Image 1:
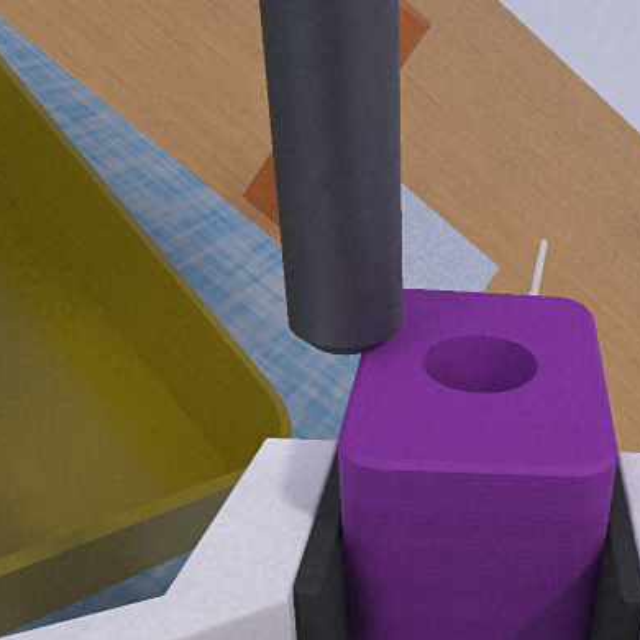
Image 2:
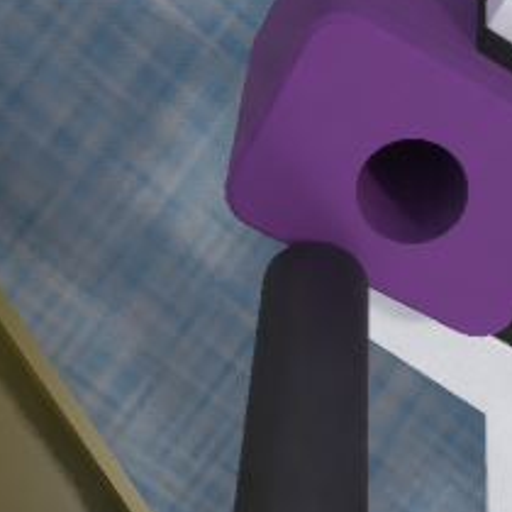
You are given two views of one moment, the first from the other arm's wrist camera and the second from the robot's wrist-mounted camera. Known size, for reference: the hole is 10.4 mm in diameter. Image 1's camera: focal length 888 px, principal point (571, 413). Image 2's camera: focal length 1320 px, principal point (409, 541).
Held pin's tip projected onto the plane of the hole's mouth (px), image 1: (347, 338)
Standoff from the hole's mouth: 0.1 mm
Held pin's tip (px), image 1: (347, 336)
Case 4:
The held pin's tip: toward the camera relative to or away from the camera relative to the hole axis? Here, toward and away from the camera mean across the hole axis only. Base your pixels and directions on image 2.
Away
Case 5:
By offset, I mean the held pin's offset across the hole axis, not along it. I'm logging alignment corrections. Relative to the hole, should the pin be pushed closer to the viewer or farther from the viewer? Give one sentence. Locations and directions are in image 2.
It should be pushed closer to the viewer.
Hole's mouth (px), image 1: (480, 362)
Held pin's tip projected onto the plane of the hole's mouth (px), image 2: (316, 279)
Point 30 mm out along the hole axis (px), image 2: (420, 375)
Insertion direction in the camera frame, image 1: [-0.09, 0.84, 0.54]
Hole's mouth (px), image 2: (412, 192)
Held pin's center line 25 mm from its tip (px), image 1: (332, 47)
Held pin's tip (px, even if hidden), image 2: (316, 280)
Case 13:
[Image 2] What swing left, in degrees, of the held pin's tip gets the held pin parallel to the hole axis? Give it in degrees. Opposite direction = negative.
0
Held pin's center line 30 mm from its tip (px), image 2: (303, 472)
